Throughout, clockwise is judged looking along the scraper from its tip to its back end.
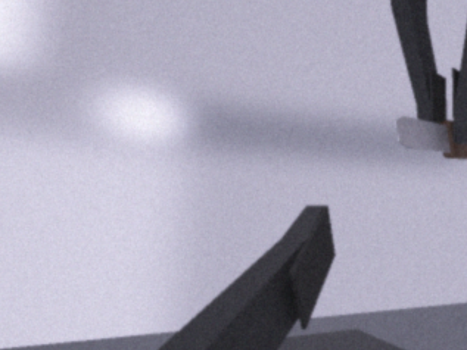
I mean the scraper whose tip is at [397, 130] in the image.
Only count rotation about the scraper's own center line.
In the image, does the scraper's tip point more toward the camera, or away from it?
toward
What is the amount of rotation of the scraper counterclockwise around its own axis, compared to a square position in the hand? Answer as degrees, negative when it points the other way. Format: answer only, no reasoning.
9
